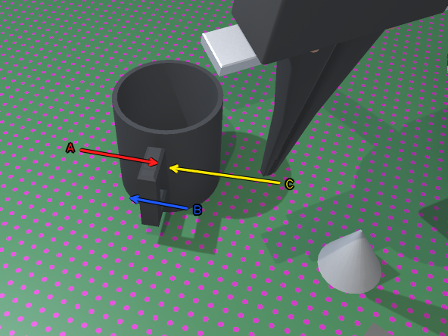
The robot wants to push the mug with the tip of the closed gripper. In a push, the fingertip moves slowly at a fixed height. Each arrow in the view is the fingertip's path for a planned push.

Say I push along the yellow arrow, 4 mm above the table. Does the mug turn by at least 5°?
Yes.
